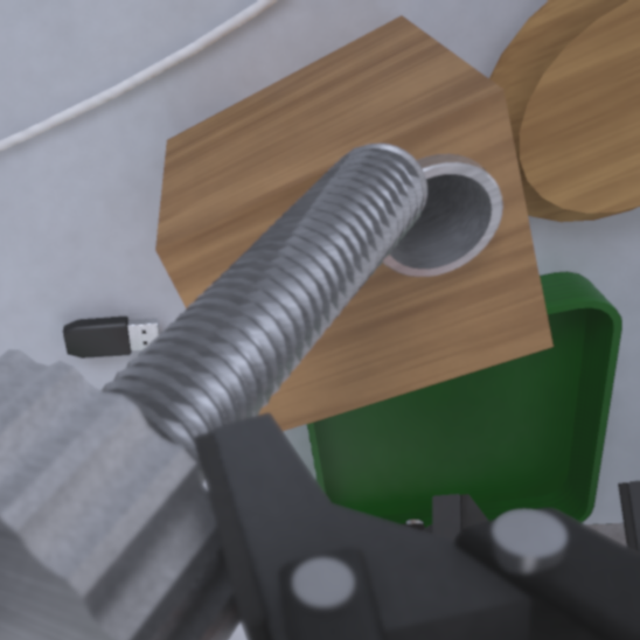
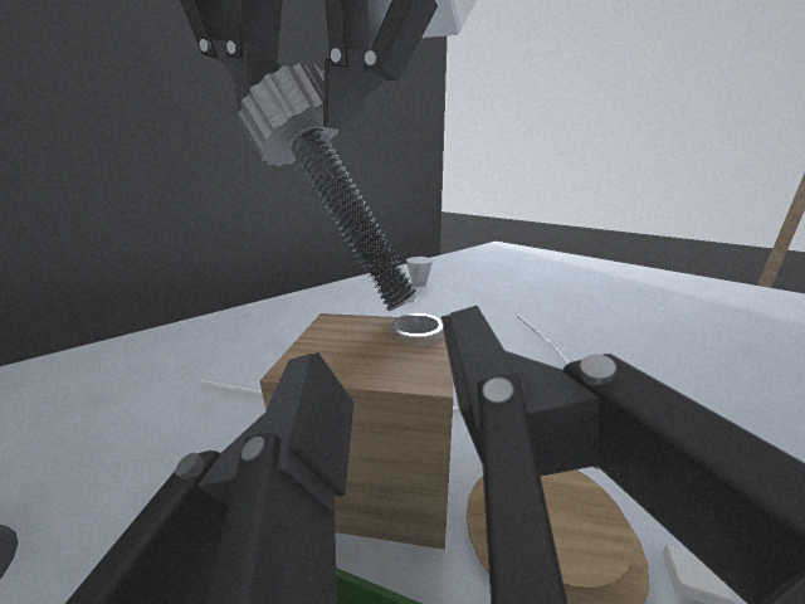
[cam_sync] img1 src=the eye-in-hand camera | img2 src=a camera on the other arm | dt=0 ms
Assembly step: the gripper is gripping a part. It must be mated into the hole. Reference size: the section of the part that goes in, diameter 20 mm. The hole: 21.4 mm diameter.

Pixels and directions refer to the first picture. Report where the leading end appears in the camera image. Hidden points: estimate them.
(378, 189)
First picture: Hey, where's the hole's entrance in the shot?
(436, 223)
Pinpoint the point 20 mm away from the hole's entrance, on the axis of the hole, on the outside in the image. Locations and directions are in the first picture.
(464, 266)
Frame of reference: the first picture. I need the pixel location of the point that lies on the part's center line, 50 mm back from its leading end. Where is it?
(258, 319)
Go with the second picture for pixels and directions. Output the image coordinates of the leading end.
(403, 302)
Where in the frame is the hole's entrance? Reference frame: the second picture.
(417, 323)
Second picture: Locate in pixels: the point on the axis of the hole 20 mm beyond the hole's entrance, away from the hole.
(417, 285)
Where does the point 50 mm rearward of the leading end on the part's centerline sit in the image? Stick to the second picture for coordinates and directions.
(353, 218)
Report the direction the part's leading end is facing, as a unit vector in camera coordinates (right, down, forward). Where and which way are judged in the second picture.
[0.51, 0.85, 0.13]
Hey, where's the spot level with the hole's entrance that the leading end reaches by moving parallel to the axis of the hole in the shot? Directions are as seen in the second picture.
(403, 310)
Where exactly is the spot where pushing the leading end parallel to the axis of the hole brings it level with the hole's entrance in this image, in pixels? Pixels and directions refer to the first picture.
(373, 180)
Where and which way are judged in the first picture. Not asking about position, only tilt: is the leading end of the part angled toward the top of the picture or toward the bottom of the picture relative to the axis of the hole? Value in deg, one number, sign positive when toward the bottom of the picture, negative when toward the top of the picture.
-9
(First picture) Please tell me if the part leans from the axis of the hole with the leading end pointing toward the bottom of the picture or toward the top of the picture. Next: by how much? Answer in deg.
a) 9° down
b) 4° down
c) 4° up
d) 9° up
d
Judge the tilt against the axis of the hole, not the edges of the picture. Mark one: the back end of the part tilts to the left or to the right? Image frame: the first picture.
left
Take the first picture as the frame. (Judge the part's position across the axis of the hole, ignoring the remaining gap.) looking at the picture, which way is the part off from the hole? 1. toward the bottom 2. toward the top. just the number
2
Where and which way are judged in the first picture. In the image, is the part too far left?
Yes
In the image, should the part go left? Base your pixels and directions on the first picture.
No
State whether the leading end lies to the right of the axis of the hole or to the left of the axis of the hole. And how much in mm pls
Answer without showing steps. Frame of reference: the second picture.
Left, 7.1 mm
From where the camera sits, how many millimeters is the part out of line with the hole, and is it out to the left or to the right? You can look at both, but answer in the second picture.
7.1 mm, to the left
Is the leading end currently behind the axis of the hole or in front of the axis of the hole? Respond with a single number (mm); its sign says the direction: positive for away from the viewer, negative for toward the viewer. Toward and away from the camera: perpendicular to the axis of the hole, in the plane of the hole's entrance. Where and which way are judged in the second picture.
16.1
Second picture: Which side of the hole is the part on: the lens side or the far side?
the far side
